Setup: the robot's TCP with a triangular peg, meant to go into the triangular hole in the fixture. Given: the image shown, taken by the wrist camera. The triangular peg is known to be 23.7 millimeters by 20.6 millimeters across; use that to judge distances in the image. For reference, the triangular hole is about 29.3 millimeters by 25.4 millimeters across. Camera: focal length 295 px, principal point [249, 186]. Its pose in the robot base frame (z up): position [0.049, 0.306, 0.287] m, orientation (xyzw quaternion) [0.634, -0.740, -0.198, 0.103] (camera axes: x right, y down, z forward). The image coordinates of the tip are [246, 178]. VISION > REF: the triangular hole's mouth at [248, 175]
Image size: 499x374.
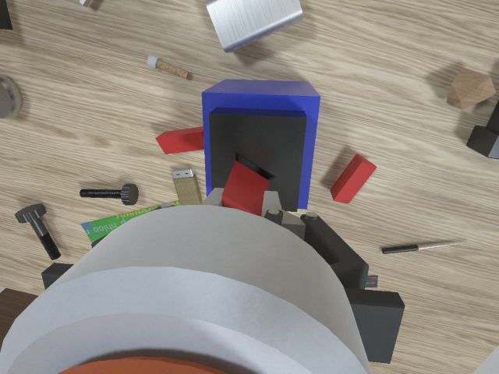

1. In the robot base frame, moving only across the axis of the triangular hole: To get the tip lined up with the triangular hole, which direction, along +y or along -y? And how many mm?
0 mm

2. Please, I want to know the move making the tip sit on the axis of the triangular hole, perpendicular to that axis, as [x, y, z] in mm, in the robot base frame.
[-1.2, 0.3, 0.0]

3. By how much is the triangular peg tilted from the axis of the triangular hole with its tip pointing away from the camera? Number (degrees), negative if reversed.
0.0

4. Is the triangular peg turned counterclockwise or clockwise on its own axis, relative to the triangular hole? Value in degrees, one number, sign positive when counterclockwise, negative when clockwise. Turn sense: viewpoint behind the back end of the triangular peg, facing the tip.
0.0

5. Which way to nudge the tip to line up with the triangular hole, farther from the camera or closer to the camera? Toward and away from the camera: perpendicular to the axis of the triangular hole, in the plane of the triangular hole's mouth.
Farther

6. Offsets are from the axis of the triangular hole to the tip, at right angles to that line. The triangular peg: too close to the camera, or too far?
Too close

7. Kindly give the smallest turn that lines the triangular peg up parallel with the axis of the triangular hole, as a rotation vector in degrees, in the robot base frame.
[0, 0, 0]

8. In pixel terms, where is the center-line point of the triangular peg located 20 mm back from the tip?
[243, 192]

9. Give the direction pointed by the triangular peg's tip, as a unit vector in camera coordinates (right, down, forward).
[0.10, -0.42, 0.90]

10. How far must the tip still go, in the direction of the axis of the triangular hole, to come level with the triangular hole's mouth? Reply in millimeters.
8 mm

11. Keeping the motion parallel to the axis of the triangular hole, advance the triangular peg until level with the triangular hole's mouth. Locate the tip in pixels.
[248, 173]

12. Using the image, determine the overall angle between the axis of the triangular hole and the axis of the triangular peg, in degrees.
0.1
